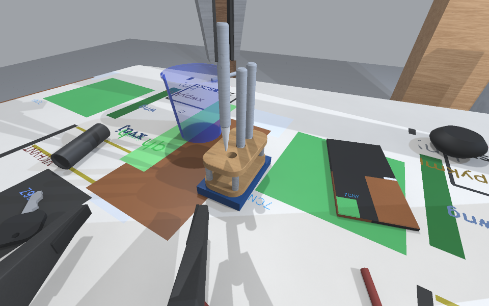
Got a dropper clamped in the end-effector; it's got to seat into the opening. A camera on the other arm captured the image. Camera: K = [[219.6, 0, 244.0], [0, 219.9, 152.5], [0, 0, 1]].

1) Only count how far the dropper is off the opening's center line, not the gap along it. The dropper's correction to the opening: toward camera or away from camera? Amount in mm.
Away from camera, 3 mm.
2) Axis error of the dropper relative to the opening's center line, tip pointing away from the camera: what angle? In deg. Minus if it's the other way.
0
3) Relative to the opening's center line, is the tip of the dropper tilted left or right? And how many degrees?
0°
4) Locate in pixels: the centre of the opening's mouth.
[231, 155]
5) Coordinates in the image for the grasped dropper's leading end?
[226, 150]
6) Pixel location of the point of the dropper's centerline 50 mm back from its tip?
[223, 80]
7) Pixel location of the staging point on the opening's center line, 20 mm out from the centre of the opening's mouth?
[231, 131]
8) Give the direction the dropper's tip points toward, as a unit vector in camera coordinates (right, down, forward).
[-0.02, 0.80, 0.60]
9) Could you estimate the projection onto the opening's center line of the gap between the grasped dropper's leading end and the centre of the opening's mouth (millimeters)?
6 mm
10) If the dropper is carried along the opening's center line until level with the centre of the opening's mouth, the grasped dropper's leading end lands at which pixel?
[226, 157]
